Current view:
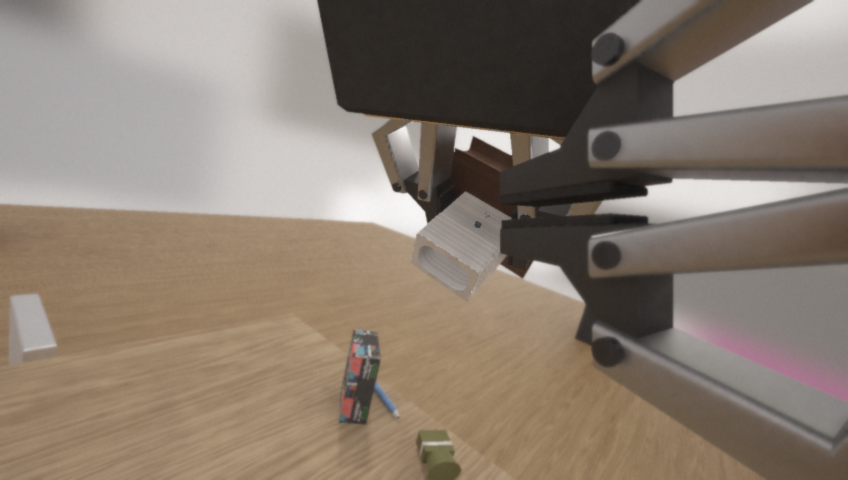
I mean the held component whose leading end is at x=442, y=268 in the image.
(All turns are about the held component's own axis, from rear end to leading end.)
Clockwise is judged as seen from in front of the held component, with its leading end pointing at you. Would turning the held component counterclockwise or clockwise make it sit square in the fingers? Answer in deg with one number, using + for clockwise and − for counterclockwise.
-18
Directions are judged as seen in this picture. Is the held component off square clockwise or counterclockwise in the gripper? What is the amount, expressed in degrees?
Clockwise, 18 deg
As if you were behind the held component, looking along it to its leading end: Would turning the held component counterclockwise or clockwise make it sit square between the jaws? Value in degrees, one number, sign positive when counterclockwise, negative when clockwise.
-18
